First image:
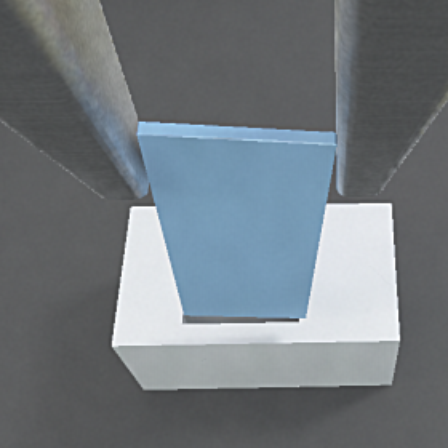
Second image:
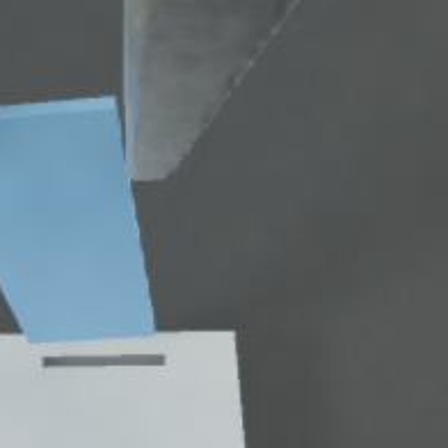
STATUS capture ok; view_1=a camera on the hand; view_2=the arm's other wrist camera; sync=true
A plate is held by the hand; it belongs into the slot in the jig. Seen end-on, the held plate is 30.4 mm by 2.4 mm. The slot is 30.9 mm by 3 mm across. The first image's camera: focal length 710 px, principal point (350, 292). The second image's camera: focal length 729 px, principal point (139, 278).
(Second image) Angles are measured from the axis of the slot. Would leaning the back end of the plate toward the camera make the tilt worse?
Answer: No

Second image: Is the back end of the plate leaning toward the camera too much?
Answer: No

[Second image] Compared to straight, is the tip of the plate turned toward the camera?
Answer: Yes

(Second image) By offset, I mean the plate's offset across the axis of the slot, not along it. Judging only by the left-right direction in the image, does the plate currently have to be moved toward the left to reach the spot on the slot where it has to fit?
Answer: No

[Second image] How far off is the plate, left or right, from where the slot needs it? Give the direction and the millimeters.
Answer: 2.2 mm left

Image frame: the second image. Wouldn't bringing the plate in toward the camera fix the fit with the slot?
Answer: Yes

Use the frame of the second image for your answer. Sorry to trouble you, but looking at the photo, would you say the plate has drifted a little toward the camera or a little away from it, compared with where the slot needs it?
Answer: away

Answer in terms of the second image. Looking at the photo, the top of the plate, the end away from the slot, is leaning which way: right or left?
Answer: left

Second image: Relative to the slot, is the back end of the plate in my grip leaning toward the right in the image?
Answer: No

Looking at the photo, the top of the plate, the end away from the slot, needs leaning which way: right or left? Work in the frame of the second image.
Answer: right
